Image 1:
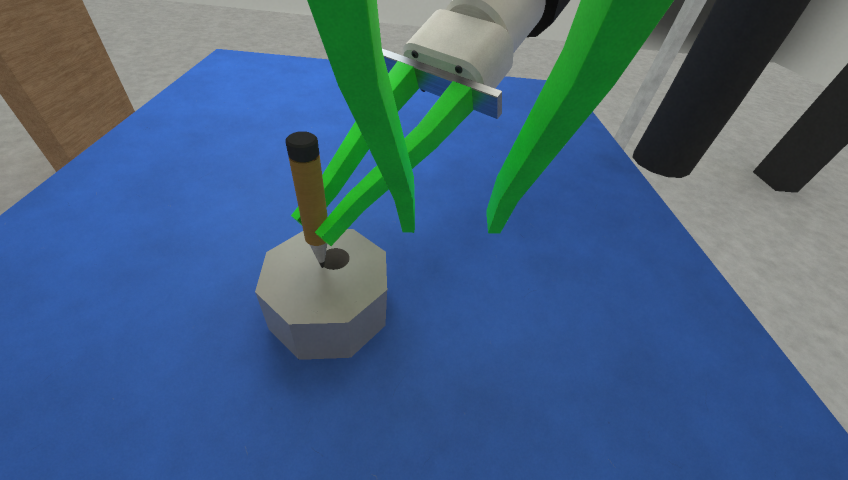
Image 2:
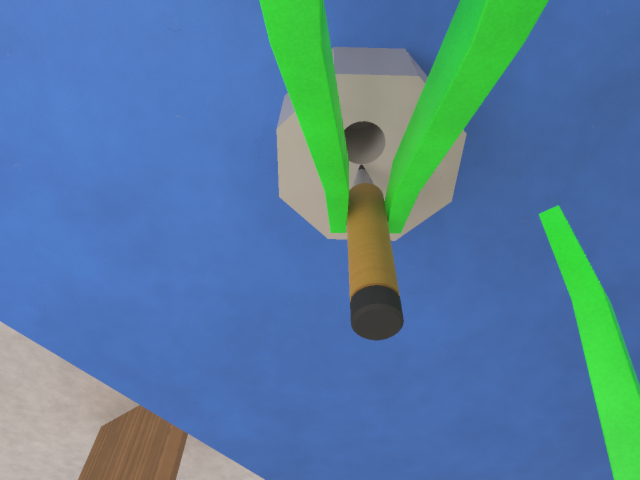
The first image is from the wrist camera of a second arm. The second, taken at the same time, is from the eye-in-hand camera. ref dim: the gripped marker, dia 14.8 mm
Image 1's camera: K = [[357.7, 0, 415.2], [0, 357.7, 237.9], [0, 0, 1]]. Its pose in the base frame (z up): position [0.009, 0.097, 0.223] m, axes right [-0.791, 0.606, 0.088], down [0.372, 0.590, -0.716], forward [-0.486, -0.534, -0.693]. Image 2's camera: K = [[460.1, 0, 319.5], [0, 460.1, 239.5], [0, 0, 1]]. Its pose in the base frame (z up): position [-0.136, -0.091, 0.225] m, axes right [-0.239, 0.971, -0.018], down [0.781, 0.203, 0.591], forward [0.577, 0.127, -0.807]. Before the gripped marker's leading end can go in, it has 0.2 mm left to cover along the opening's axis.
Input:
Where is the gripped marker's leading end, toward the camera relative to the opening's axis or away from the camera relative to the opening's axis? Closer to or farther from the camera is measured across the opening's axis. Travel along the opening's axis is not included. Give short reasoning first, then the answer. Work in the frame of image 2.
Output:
Image 2: leading end at x=361, y=165, opening at x=362, y=143
Image 1: leading end at x=322, y=267, opening at x=334, y=258
Let g be the gap along the axis, d the offset away from image 2's camera, and s the offset to the right in image 2
s ≈ -1.6 mm
In image 2 it looks 9.6 mm out along the axis: 0.42 g + 0.91 d + 0.01 s = 9.6
In image 1 it looks -4.7 mm out along the axis: 0.68 g - 0.54 d - 0.5 s = -4.7
Solving: g = 0.2 mm, d = 10.5 mm
So: Away

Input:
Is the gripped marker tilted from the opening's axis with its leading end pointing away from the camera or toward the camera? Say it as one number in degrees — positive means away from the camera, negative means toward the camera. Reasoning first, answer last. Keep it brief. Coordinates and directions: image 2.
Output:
If it were straight, the gripped marker would be seen about 27° from end-on
It's seen about 28° from end-on
Its rear end leans 28 - 27 = 1° away from the camera, so its leading end points toward the camera
So: -1
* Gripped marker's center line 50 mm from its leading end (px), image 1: x=312, y=208
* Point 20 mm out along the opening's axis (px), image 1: x=332, y=237
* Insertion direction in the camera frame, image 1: [-0.09, 0.72, 0.69]
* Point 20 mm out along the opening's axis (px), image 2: x=365, y=164
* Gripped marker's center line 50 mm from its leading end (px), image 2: x=368, y=233
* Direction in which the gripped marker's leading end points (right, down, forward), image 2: [0.02, -0.60, 0.80]
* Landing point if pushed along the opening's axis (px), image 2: x=361, y=165
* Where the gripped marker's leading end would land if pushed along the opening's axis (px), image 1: x=322, y=267
